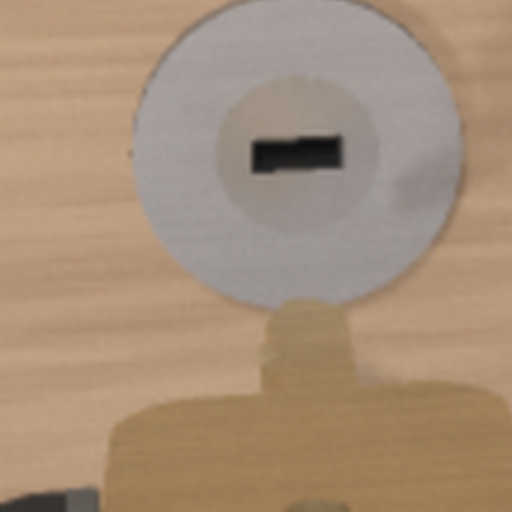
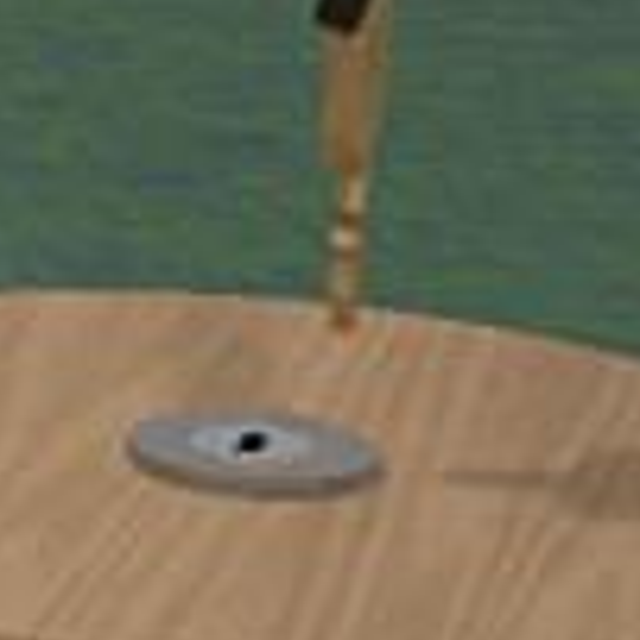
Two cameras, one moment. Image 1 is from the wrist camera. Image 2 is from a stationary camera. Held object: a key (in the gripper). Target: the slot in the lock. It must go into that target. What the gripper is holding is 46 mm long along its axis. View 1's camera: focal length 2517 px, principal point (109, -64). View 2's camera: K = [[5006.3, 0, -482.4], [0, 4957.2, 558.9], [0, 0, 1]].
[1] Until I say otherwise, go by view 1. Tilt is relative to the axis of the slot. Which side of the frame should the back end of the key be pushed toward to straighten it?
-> Right
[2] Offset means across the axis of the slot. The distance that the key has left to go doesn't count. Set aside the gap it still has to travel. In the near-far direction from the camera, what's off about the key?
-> It's too far from the camera.
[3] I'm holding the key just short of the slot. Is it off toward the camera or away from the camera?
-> It's off away from the camera.
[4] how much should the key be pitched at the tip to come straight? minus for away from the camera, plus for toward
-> +2°
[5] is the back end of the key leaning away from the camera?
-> no
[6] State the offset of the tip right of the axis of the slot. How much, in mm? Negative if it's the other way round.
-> -3.0
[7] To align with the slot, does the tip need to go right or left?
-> Right
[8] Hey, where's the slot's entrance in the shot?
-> (297, 154)
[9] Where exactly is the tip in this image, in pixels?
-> (298, 315)
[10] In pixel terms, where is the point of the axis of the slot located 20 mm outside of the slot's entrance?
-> (319, 232)
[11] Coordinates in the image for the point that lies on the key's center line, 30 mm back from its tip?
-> (312, 468)
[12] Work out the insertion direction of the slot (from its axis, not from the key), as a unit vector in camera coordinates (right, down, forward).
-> [-0.01, -0.20, 0.98]
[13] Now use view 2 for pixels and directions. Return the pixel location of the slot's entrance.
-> (252, 443)
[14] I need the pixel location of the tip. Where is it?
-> (342, 330)
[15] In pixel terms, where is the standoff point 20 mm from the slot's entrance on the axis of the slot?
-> (268, 262)
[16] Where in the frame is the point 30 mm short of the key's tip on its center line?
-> (359, 54)
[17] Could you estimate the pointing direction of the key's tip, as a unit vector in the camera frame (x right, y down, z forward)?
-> [0.00, 0.94, 0.35]
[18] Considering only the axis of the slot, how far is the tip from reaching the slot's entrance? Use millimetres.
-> 13.9 mm
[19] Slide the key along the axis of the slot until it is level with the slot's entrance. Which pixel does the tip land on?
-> (330, 456)
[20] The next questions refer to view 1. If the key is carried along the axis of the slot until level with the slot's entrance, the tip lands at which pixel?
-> (284, 255)
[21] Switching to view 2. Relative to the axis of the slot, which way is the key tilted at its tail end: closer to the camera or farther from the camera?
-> Closer
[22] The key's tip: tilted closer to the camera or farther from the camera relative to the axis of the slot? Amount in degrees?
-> Farther, 3°
